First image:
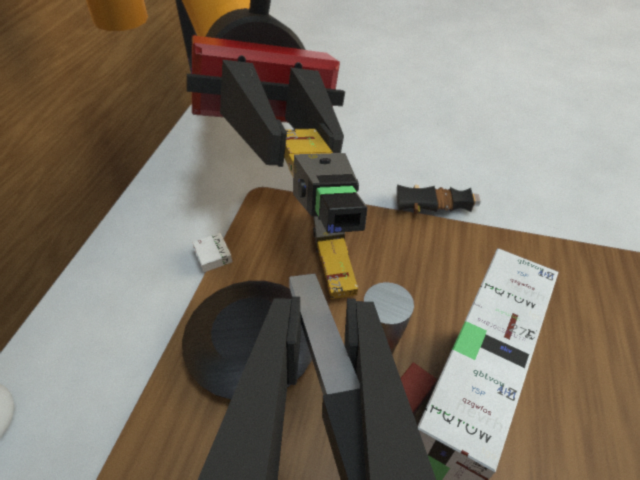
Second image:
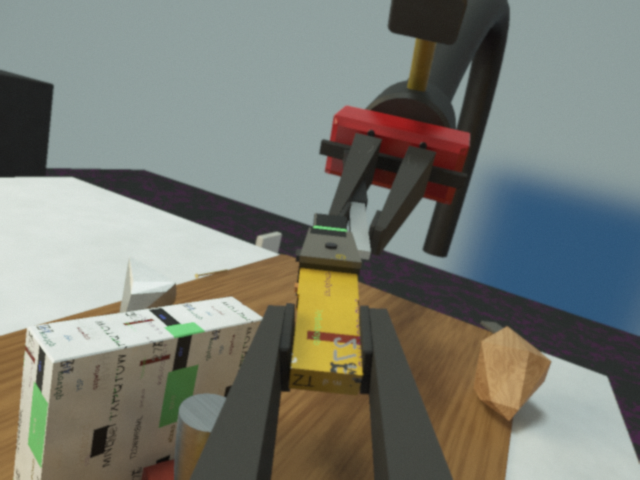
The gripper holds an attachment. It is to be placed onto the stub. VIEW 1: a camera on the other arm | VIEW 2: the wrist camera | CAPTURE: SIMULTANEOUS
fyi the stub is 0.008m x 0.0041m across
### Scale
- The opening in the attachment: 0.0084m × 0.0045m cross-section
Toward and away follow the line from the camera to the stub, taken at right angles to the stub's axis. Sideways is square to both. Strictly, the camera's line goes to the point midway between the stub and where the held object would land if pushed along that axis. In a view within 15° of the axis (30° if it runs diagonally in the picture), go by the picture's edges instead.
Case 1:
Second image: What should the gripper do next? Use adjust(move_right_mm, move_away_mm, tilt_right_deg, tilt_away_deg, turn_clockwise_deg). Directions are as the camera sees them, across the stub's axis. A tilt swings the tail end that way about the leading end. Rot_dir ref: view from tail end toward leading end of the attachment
adjust(12.2, 18.6, 0, 0, 2)

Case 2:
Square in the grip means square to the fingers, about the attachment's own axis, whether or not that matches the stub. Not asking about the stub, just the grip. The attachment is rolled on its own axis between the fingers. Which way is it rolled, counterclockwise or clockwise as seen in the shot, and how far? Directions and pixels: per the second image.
Clockwise, 6°

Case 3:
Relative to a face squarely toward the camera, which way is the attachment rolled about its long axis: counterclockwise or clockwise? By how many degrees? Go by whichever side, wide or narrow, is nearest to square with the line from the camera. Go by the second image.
clockwise, 6 degrees
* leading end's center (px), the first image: (347, 220)
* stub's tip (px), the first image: (302, 280)
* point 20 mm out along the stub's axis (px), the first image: (290, 247)
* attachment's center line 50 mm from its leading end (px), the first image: (311, 161)
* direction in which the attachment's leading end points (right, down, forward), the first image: [0.24, 0.50, -0.83]
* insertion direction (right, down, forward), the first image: [0.24, 0.51, -0.83]
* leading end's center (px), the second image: (329, 224)
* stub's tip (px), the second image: (360, 254)
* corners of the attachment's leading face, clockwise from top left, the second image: (314, 212), (346, 216), (343, 235), (312, 232)
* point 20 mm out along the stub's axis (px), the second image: (362, 281)
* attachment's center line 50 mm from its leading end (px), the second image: (327, 303)
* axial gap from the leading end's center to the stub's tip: 6.9 mm
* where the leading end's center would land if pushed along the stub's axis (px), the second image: (329, 216)
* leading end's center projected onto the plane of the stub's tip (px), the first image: (354, 231)
